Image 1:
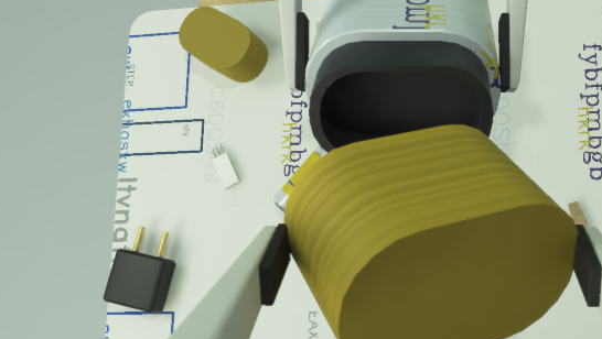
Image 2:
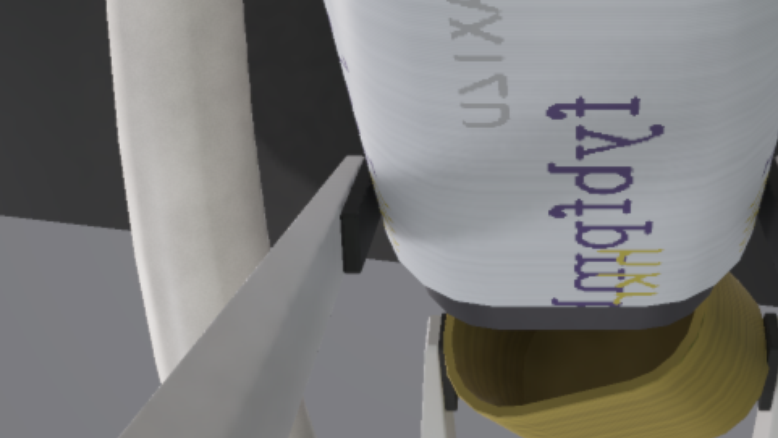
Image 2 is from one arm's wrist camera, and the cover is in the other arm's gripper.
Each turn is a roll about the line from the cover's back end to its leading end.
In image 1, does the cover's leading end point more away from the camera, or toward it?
away
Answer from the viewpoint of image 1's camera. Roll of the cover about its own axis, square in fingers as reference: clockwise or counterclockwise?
clockwise
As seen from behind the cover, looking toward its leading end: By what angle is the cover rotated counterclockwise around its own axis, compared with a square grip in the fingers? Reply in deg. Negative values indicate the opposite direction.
-4
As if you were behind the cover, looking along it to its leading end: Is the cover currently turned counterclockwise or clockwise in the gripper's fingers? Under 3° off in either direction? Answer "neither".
clockwise
